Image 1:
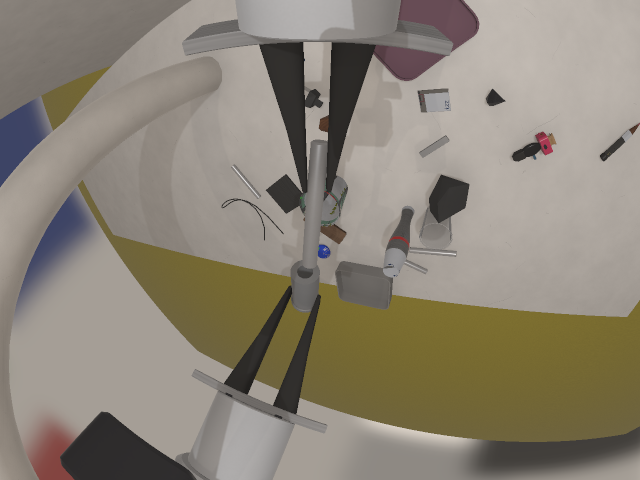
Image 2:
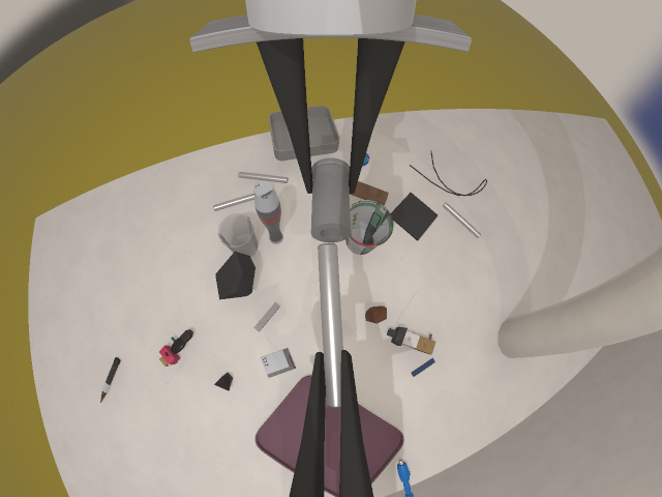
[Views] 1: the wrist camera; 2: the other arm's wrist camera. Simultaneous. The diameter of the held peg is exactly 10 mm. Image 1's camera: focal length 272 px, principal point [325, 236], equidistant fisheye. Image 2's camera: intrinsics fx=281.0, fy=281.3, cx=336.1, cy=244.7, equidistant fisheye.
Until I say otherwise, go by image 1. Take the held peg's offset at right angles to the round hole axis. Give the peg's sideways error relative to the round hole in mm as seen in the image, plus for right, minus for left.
+3 mm

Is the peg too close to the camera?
No.

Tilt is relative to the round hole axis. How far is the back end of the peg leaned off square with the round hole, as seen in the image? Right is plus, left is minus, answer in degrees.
3°

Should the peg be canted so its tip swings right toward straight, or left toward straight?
Right

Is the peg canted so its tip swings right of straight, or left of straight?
Left

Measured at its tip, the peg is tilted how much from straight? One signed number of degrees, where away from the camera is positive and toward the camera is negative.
-16°

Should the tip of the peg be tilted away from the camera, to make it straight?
Yes
